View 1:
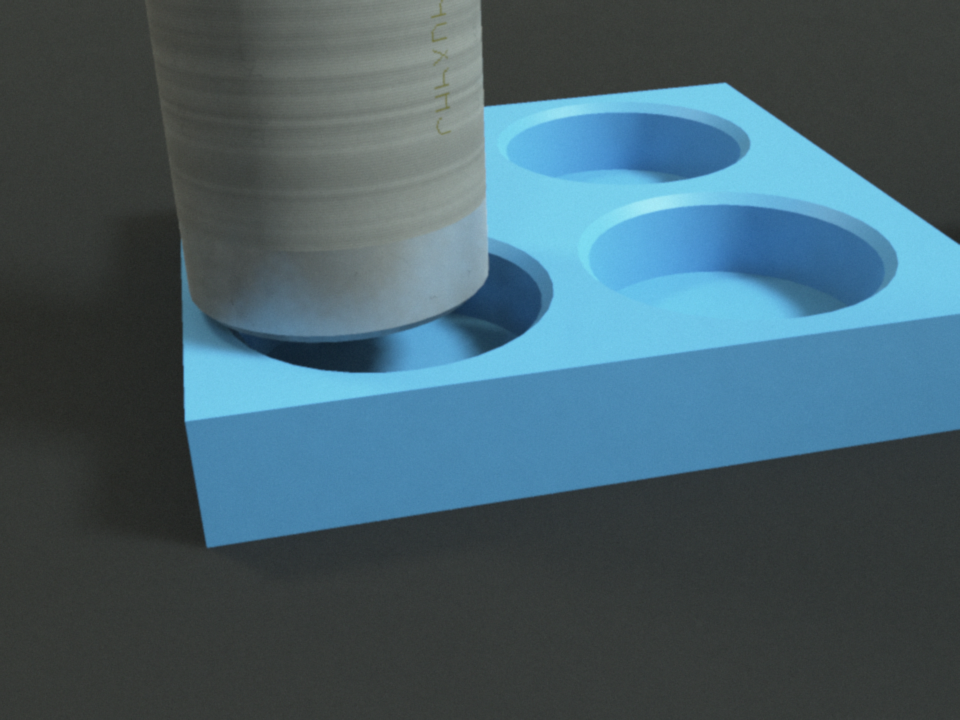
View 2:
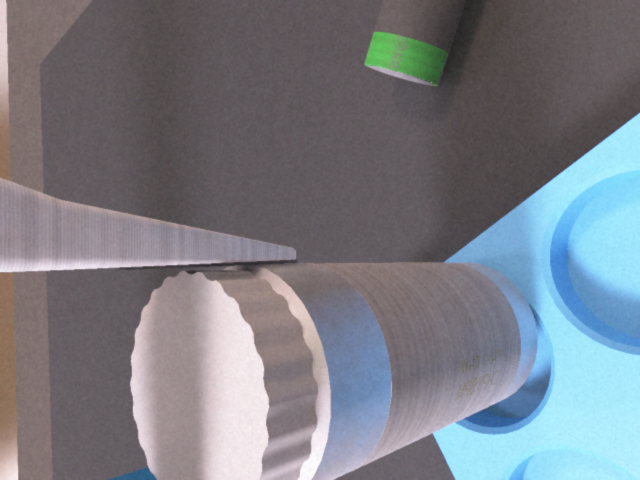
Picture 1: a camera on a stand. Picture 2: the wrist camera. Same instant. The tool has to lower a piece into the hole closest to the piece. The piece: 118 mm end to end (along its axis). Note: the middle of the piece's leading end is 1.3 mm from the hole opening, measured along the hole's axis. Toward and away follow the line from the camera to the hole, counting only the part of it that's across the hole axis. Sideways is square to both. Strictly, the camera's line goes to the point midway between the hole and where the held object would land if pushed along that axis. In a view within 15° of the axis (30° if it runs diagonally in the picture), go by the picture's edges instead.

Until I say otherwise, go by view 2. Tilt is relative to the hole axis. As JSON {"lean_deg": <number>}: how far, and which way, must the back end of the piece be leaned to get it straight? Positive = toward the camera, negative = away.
{"lean_deg": -3}
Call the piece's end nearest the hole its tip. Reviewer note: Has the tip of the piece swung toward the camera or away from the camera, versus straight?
The tip has swung 3° away from the camera.
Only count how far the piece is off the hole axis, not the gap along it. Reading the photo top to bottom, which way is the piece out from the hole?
Toward the top
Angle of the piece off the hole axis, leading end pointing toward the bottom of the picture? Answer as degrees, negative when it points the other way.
0
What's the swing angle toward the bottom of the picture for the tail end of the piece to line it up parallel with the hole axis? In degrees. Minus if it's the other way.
0
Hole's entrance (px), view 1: (388, 291)
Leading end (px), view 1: (341, 283)
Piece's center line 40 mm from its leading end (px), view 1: (320, 51)
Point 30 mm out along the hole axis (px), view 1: (376, 123)
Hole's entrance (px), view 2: (475, 354)
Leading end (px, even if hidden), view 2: (468, 331)
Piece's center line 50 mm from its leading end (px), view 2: (389, 349)
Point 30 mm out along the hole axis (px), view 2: (429, 367)
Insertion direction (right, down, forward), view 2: [0.72, 0.01, 0.70]
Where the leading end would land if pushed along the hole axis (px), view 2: (470, 331)
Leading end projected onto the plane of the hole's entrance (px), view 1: (341, 290)
